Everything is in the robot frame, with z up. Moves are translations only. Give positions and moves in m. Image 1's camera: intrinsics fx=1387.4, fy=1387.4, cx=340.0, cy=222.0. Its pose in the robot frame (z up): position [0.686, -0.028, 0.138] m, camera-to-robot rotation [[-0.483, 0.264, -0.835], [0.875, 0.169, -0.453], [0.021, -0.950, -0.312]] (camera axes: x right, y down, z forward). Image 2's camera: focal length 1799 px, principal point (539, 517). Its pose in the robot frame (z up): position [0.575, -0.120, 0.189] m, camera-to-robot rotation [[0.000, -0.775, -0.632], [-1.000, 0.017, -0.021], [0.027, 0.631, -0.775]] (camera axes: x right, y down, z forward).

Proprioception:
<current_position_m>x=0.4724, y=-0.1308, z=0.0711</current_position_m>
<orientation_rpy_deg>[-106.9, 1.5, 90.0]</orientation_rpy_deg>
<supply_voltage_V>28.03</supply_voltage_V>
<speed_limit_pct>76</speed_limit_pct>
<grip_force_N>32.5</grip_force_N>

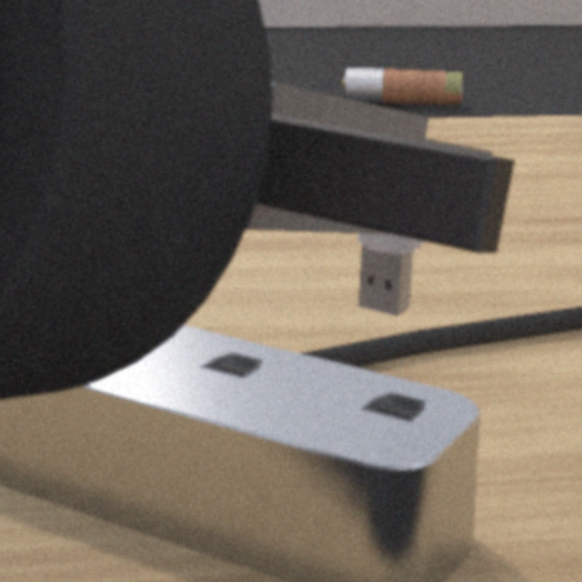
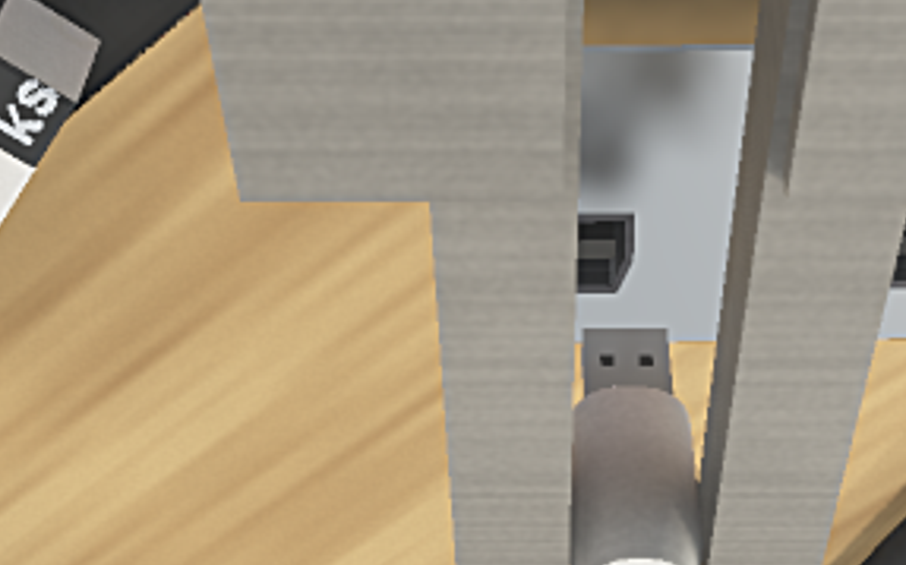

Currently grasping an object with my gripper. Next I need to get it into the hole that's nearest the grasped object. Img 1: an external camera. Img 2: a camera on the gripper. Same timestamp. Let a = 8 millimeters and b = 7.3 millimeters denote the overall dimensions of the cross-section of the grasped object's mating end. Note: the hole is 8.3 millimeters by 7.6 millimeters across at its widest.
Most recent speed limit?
76%
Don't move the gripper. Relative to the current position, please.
x=0.0000, y=0.0000, z=0.0000
